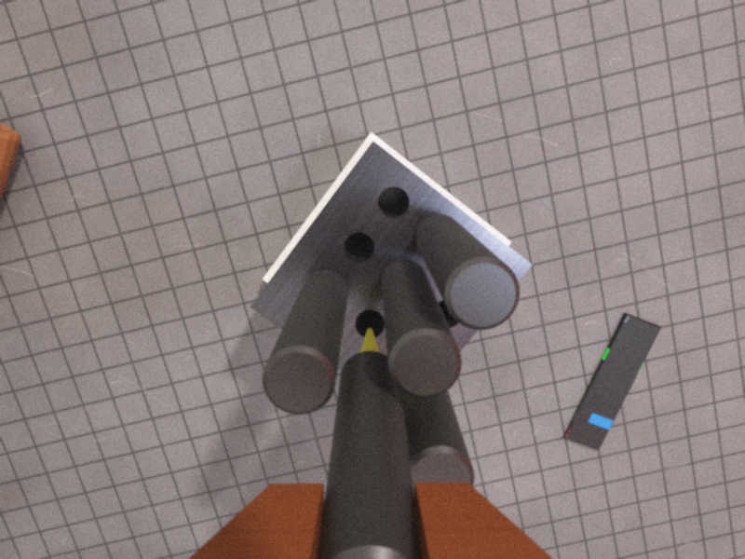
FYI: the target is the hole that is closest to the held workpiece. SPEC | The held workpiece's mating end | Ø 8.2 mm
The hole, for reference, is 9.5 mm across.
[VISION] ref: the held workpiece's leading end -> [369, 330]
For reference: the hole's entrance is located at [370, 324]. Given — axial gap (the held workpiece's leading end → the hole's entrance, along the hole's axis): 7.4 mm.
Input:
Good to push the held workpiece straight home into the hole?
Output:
Yes. It's lined up and straight, so guide it straight in.
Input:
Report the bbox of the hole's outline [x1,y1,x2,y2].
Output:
[355, 309, 385, 338]
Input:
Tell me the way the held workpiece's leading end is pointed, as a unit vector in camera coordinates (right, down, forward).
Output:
[-0.01, -0.22, 0.98]
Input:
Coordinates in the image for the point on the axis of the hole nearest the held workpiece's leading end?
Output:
[370, 331]
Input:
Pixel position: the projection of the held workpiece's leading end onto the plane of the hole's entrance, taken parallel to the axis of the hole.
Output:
[369, 323]
